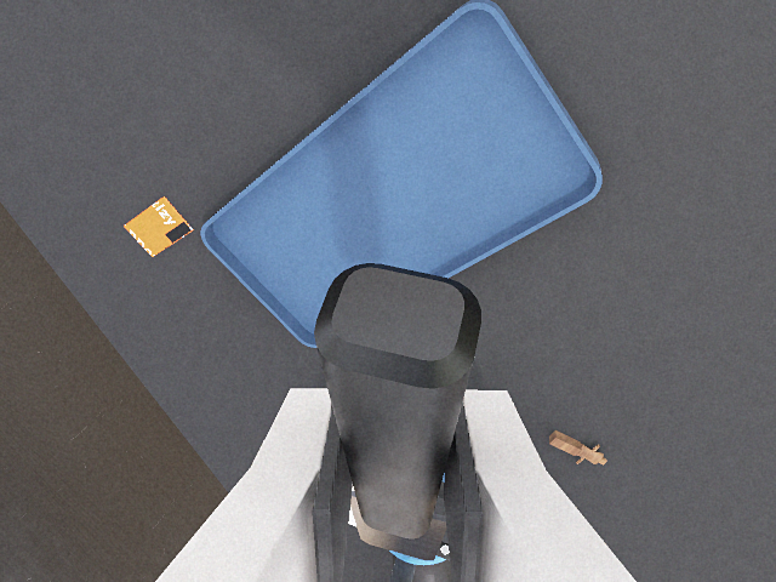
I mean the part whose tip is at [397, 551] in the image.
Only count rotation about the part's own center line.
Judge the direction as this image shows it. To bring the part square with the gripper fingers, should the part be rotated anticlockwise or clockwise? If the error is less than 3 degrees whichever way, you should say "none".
anticlockwise
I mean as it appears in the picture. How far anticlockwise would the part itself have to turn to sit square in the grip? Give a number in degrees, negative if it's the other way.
14.1
